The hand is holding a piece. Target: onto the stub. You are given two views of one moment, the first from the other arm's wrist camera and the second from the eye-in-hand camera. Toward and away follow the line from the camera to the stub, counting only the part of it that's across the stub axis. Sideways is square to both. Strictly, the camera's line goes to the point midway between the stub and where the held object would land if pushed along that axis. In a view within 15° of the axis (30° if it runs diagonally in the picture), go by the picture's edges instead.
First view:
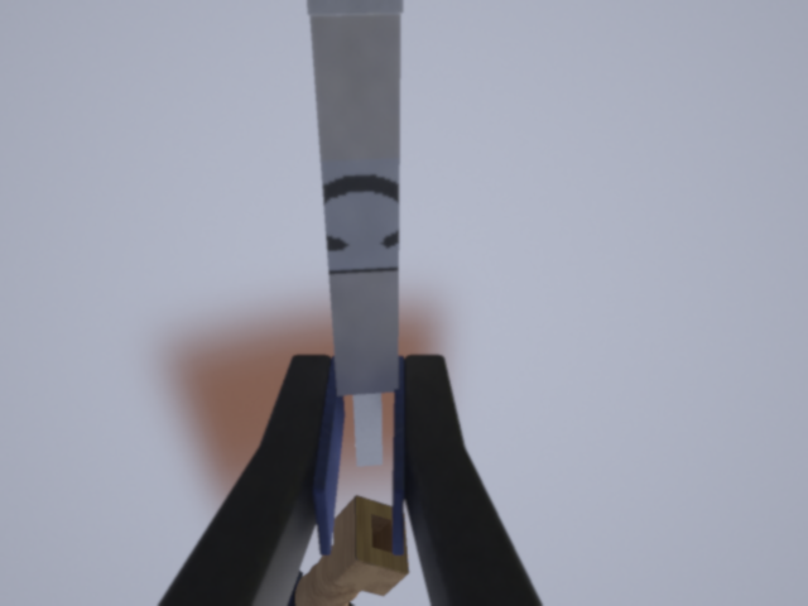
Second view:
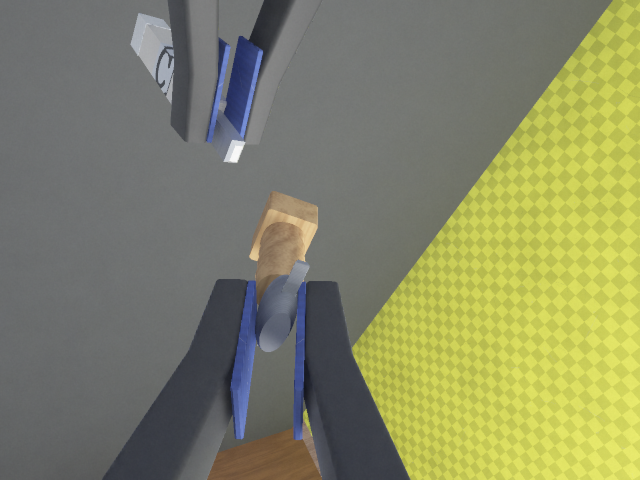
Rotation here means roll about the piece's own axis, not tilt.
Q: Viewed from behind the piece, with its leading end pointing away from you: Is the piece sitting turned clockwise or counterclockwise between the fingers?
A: Clockwise

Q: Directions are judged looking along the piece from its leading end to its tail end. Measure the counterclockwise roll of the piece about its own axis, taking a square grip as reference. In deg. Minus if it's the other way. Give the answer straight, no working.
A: 20
